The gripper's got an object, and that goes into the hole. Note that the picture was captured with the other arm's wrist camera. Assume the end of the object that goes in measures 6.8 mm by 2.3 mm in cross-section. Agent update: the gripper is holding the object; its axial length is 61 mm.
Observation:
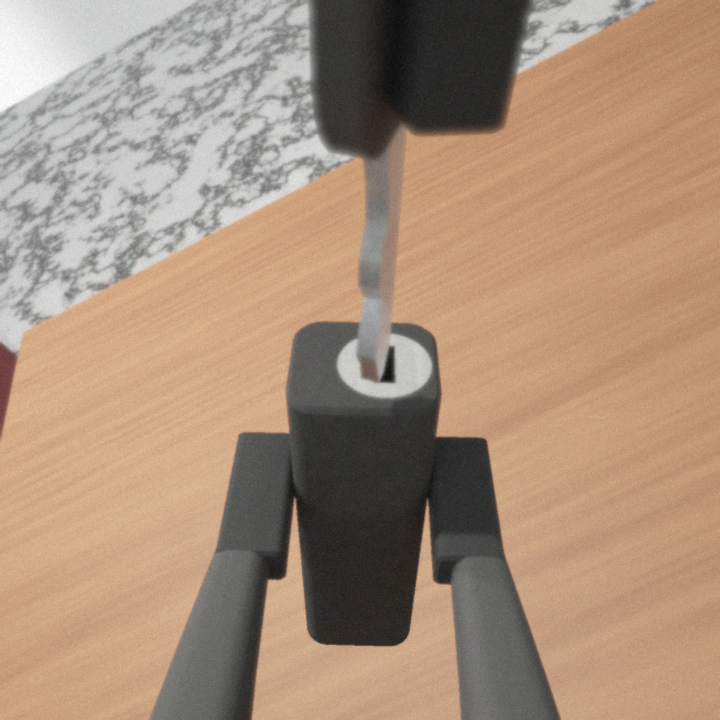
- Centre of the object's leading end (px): [371, 374]
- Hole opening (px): [384, 364]
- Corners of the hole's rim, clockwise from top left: [373, 345], [394, 346], [395, 383], [373, 383]
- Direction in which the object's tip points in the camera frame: [-0.02, 0.70, 0.71]
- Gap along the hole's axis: 4.3 mm
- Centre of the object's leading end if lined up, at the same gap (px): [385, 339]
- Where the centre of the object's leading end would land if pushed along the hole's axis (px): [371, 399]
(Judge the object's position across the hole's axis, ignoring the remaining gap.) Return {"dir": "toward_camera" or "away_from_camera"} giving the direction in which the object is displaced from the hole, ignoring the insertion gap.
{"dir": "toward_camera"}
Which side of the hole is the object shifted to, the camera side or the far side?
The camera side, 6.7 mm.
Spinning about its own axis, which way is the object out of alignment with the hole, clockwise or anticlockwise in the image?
It's out clockwise.
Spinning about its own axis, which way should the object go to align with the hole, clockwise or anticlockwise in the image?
It should go anticlockwise.
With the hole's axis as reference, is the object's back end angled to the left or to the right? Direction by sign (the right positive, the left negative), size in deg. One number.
1
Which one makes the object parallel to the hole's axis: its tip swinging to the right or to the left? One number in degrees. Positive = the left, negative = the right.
-1
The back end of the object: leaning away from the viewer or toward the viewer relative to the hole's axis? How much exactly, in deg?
Toward, 3°
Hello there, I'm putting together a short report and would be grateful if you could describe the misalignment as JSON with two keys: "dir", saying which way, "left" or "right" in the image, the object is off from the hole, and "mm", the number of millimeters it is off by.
{"dir": "left", "mm": 1.6}
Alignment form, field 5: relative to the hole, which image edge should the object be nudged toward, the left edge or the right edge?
Right edge
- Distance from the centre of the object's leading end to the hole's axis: 6.9 mm
